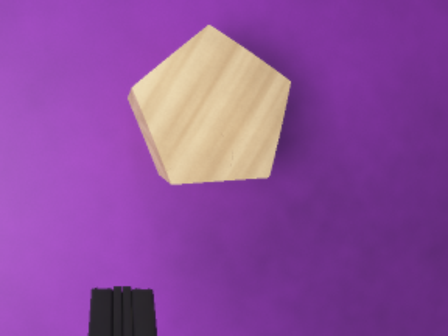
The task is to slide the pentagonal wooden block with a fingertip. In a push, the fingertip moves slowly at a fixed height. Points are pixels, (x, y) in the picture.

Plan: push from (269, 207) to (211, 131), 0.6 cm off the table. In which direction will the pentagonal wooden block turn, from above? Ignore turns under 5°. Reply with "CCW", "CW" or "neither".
neither
